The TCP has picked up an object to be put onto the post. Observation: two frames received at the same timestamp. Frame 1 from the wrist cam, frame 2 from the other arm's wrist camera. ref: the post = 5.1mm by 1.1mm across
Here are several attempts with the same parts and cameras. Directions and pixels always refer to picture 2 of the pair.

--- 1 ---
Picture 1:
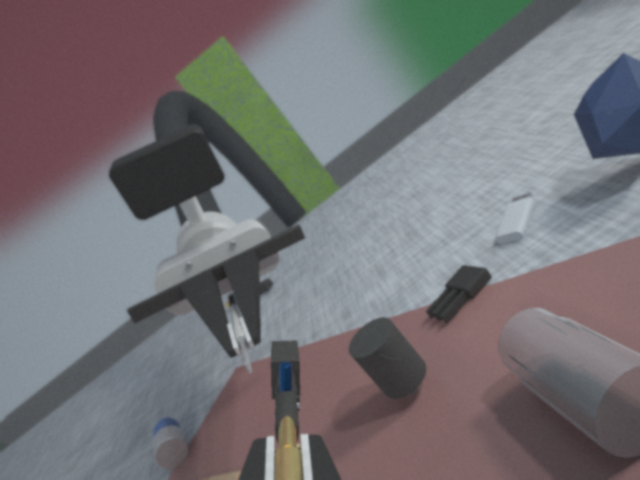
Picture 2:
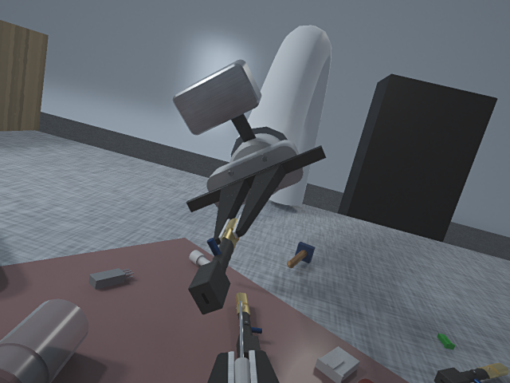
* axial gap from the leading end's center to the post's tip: 7 mm

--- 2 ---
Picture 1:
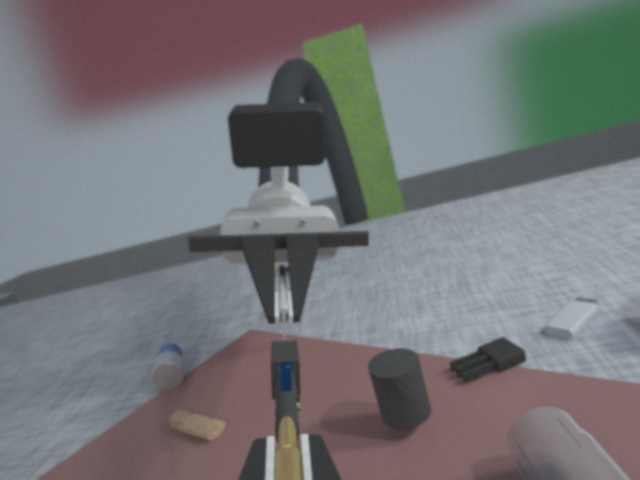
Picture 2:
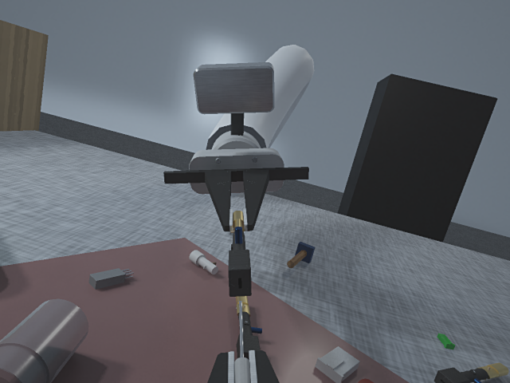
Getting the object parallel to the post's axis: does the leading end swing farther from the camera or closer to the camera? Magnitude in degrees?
0.0°
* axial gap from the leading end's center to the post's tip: 17 mm
